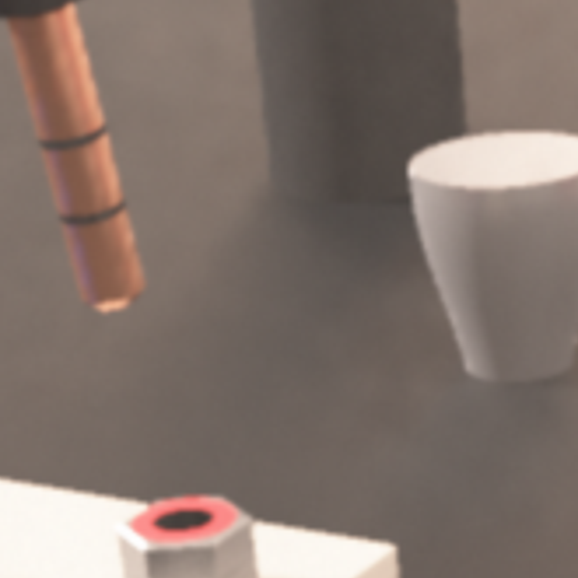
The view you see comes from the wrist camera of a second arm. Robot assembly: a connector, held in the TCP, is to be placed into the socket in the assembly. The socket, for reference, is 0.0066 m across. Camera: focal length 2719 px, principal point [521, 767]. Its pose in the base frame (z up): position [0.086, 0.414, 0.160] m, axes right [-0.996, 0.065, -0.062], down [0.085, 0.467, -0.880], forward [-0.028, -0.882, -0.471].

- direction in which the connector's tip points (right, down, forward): [0.17, 0.84, 0.52]

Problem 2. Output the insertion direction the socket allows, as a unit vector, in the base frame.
[0.00, 0.00, -1.00]
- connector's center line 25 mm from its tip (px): [50, 51]
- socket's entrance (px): [183, 520]

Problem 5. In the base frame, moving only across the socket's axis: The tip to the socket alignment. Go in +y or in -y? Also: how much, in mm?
+y, 1 mm
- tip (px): [115, 299]

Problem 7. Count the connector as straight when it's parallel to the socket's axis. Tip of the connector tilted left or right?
Right

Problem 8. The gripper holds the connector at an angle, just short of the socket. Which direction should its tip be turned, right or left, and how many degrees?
Left, 6.5 degrees
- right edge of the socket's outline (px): [216, 516]

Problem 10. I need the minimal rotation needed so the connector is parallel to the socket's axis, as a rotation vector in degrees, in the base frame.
[3, -6, 0]
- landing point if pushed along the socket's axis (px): [146, 519]
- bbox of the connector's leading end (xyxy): [93, 290, 137, 309]
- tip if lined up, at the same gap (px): [154, 299]

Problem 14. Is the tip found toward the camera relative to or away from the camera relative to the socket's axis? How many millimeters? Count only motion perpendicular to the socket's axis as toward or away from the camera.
away, 1 mm

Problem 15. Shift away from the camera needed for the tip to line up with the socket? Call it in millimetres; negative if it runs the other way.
-1
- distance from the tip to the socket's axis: 4 mm
